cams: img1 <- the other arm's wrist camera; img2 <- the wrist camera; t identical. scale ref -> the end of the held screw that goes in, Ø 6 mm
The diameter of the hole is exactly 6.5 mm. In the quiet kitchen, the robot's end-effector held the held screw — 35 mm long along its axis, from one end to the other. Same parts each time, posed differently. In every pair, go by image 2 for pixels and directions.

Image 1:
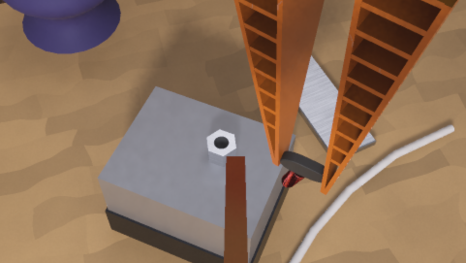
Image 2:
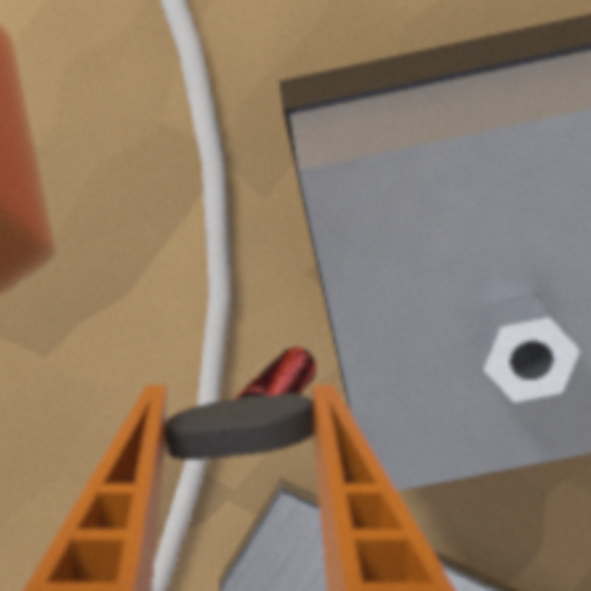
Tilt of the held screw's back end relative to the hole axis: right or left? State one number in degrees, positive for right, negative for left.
-12
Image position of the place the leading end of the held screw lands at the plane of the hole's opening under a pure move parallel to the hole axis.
(297, 362)
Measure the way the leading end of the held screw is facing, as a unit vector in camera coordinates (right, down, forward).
[0.28, -0.05, 0.96]

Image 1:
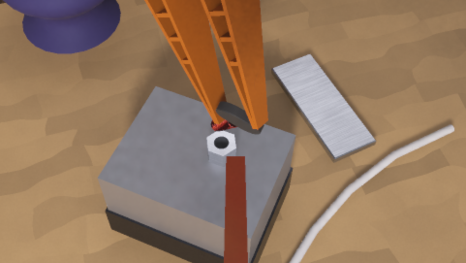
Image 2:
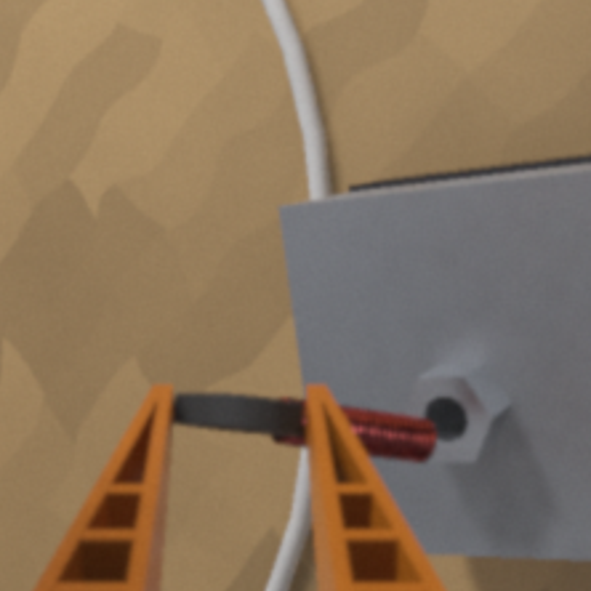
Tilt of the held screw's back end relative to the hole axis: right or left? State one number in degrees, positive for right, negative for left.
-30
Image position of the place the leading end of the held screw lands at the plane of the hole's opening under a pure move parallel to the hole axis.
(456, 417)
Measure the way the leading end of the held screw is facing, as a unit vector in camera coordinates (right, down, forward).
[0.85, 0.24, 0.48]

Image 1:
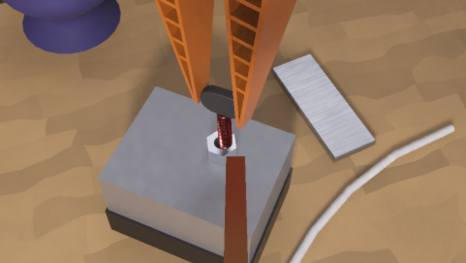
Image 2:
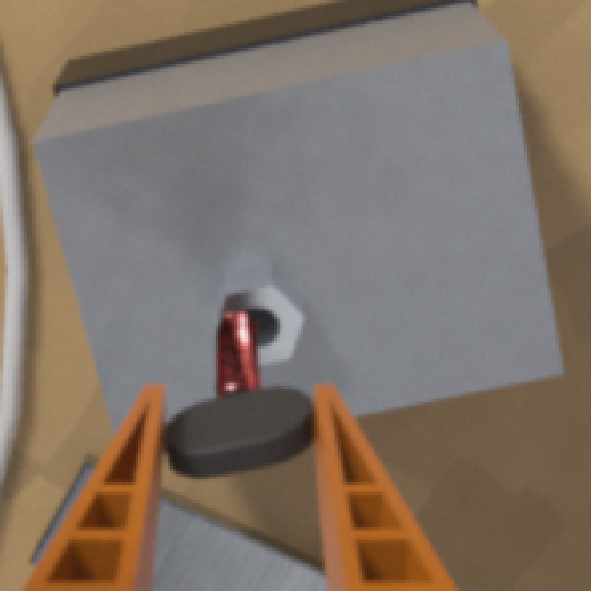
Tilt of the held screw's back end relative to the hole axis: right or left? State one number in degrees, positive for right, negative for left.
+1
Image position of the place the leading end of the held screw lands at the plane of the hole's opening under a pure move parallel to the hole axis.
(236, 318)
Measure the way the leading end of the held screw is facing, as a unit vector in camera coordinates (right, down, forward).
[-0.02, -0.24, 0.97]

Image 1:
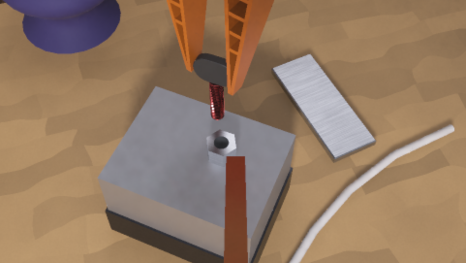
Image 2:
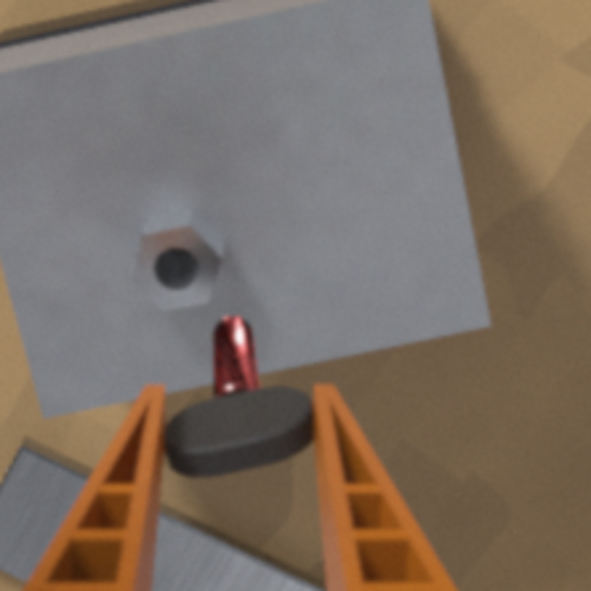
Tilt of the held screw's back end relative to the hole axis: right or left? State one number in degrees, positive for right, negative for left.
+2
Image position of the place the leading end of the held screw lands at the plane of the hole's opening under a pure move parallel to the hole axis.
(232, 324)
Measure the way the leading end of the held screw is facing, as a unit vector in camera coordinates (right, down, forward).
[-0.03, -0.22, 0.98]

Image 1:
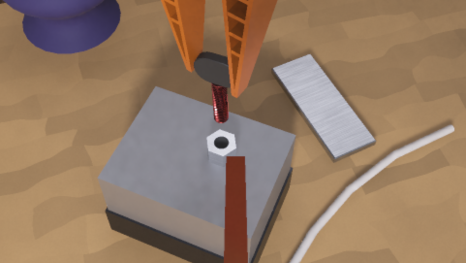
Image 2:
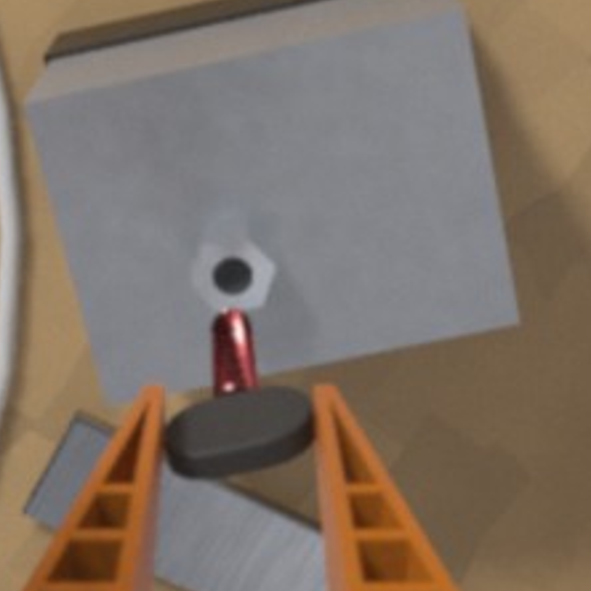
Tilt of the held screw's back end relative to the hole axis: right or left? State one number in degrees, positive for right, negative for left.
+2
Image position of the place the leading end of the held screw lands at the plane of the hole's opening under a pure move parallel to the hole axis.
(232, 275)
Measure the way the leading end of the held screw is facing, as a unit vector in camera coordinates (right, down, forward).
[-0.04, -0.26, 0.96]

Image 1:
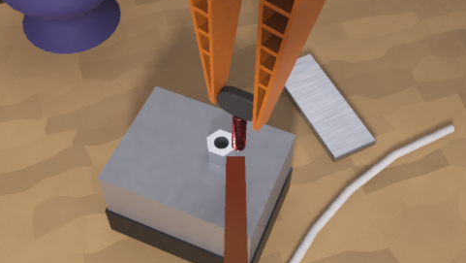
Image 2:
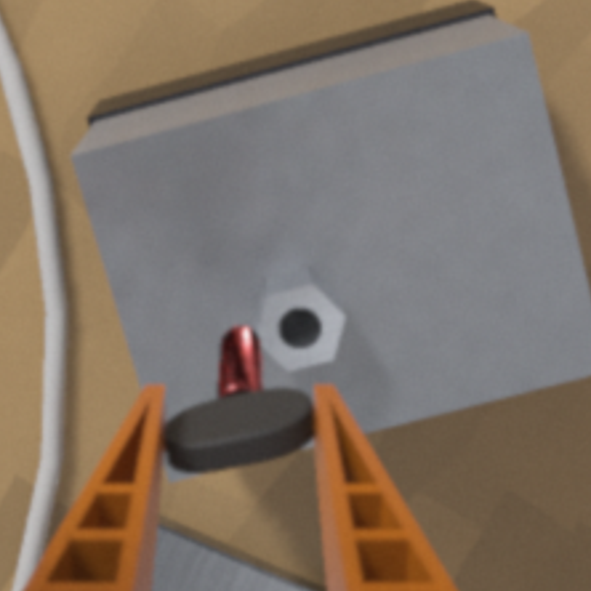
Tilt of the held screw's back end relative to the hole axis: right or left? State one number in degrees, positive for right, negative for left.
0
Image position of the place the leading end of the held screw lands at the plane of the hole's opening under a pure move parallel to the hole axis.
(240, 332)
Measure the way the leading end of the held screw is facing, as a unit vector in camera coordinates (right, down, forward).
[0.01, -0.16, 0.99]
